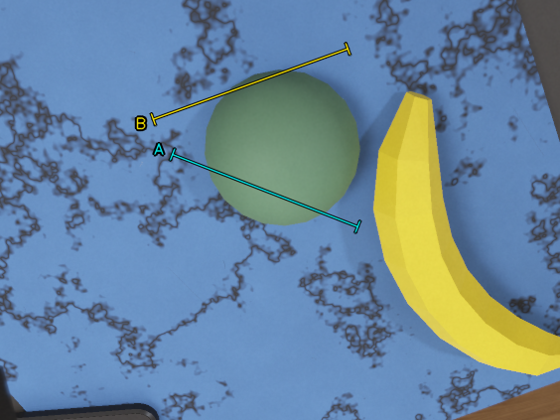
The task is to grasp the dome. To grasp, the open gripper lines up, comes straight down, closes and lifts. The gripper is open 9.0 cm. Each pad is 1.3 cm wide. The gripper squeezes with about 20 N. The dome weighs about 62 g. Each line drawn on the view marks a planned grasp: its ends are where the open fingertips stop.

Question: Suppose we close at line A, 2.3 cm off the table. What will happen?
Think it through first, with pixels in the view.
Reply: Open fingertips: (172, 154) and (357, 226)
Way in: clear.
The fingers overlap it by 1.3 cm from their tips.
They meet a corner or a slope.
That's too steep for friction to hold.
Answer: It slips out of the fingers as they lift.
